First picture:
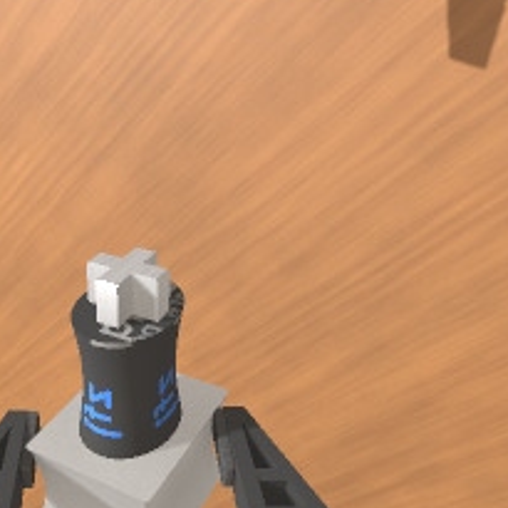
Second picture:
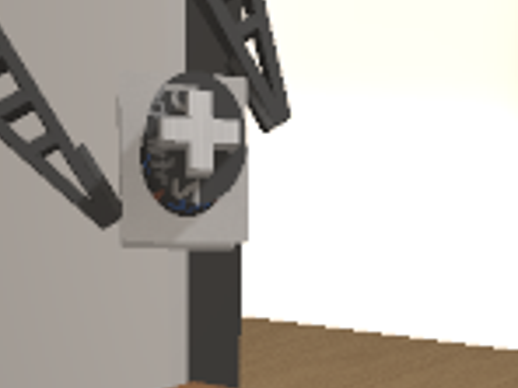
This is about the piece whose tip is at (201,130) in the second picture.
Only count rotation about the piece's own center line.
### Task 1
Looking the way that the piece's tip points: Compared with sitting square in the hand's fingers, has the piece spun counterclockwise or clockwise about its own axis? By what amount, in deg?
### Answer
31 deg counterclockwise
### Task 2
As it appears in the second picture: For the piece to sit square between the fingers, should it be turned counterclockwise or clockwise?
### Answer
counterclockwise
